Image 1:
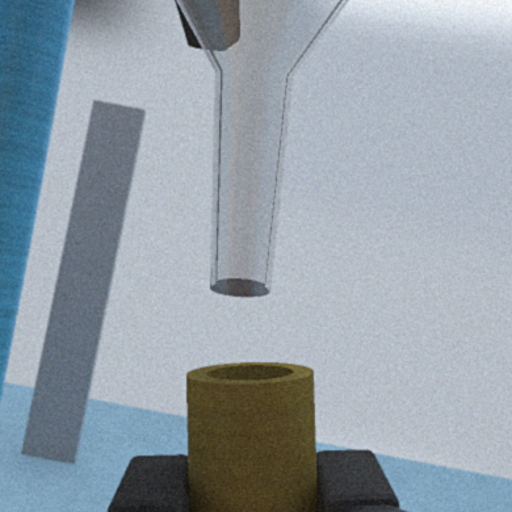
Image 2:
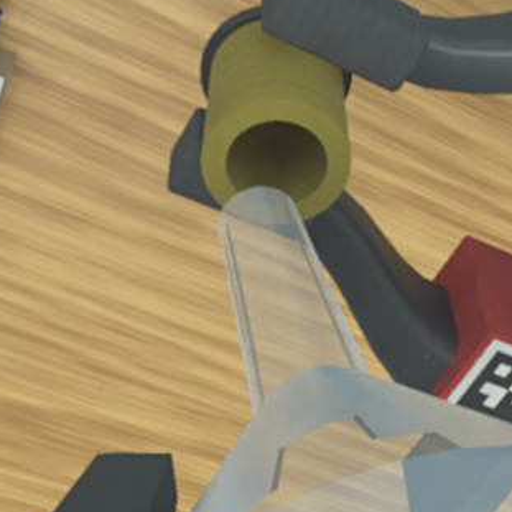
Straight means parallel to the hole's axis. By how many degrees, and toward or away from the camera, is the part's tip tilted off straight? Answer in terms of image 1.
9 degrees, away from the camera.
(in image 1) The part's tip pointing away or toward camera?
away
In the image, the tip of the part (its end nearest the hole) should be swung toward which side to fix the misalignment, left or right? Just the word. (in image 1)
right
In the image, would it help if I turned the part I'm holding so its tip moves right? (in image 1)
Yes
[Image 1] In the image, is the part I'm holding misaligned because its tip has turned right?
No
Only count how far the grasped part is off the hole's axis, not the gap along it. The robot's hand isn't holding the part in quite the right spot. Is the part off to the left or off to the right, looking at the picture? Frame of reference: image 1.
It's off to the left.
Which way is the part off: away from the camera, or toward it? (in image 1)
away
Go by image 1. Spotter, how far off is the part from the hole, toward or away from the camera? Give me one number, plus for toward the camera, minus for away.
-2 mm
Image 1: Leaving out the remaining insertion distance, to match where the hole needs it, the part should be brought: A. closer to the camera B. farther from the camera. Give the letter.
A
